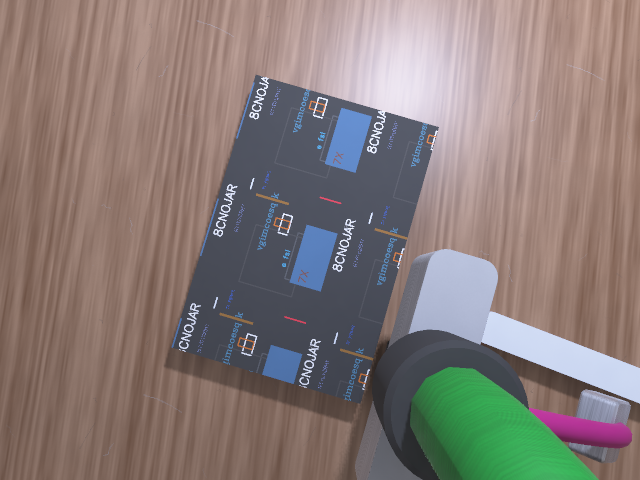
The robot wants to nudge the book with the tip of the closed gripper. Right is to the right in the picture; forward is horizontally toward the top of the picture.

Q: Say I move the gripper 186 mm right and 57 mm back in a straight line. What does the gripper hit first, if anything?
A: Nothing
